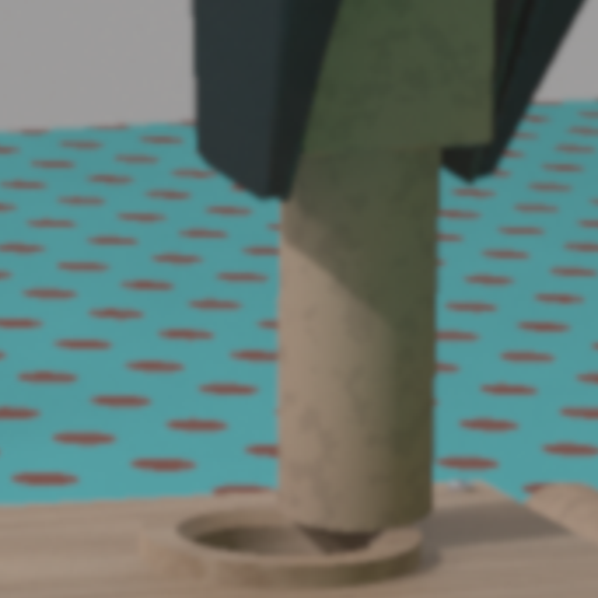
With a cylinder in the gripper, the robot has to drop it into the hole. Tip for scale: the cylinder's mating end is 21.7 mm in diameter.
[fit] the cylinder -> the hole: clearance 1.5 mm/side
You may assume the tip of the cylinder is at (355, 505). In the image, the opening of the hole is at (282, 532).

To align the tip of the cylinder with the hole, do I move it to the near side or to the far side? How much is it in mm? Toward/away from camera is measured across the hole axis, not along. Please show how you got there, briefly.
Tip at (355, 505), hole at (282, 532)
Gap along the axis ≈ 1.3 mm
Pushed straight in, it lands at (355, 514)
Its miss has a component of 19.8 px to the far side
Scale that way ≈ 1.64 px/mm
Offset = 19.8 / 1.64 = 12.1 mm
Answer: 12.1 mm to the near side
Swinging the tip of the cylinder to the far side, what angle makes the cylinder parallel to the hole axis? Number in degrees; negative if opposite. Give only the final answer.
-6
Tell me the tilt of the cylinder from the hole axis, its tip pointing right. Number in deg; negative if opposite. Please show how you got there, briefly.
Tip at (355, 505)
50 mm back along its center line: (360, 162)
If it were straight, that would be at (367, 154)
The difference has a component of 7.1 px left
At about 7.38 px/mm, that's 7.1 / 7.38 = 1.0 mm
Its rear end leans asin(1.0 / 50) = 1° that way, so its tip points right
Answer: 1
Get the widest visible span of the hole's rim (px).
182
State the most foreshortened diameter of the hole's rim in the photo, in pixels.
41
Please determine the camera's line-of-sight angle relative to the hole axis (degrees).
77
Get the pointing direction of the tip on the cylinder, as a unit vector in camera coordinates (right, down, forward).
[-0.08, 0.94, 0.33]
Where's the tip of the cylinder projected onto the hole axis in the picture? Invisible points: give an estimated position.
(282, 522)
